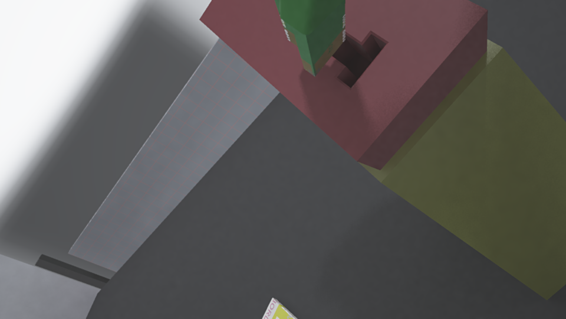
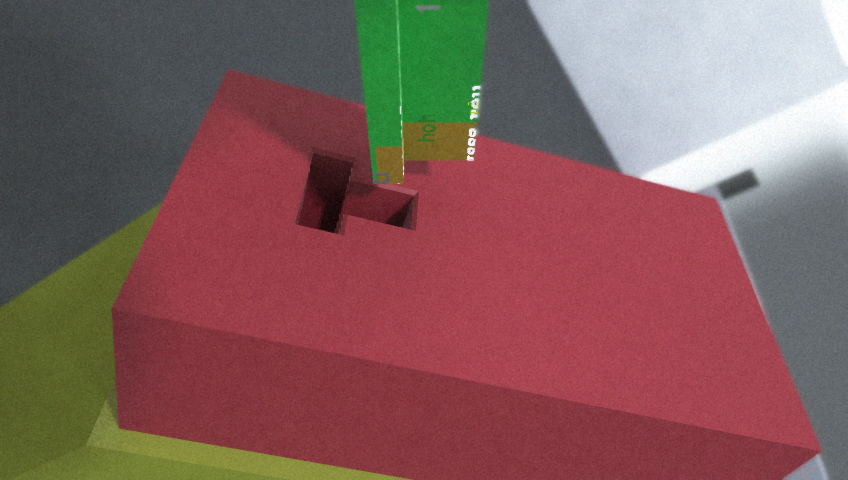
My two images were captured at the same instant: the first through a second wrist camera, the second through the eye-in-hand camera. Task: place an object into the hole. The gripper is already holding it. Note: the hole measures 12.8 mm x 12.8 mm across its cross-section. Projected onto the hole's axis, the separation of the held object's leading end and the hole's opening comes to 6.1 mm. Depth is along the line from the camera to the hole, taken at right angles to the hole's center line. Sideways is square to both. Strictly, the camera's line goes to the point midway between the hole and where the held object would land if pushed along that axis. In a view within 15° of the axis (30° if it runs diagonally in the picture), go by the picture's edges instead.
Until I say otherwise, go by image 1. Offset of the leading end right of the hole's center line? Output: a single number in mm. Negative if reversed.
-5.1

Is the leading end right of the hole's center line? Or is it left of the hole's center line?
left

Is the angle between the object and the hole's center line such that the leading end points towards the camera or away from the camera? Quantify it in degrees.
away, 13°

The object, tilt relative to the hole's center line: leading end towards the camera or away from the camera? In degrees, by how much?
away, 13°

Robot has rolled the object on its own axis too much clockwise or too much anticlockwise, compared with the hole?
anticlockwise

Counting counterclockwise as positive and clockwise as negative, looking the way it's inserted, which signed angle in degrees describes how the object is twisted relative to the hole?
4°

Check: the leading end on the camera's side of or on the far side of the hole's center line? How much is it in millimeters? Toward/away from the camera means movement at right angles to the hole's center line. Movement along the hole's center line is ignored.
far side, 5.1 mm

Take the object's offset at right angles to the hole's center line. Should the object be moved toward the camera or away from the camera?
toward the camera
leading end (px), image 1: (311, 45)
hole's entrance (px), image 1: (348, 52)
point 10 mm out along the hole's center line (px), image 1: (333, 34)
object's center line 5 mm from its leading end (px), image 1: (309, 35)
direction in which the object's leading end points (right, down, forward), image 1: [0.16, 0.12, 0.98]
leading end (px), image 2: (423, 145)
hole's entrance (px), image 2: (360, 196)
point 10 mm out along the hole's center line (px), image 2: (380, 127)
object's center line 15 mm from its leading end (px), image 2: (423, 42)
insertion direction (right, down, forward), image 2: [-0.28, 0.69, 0.67]
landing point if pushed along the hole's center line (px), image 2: (410, 184)
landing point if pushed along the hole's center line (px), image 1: (321, 55)
